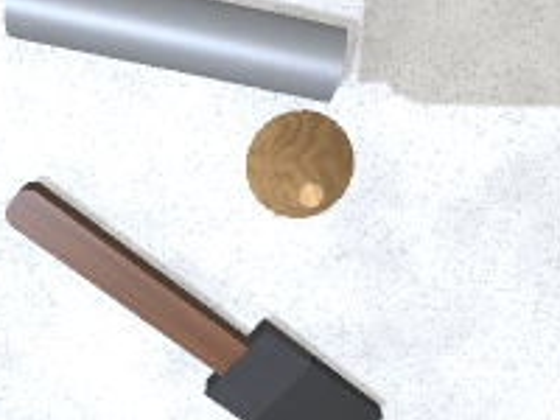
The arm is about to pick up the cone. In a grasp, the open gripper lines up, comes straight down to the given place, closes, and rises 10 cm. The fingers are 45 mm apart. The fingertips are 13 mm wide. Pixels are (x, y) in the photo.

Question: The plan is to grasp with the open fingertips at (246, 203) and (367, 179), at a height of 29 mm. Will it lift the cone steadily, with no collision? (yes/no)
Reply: yes
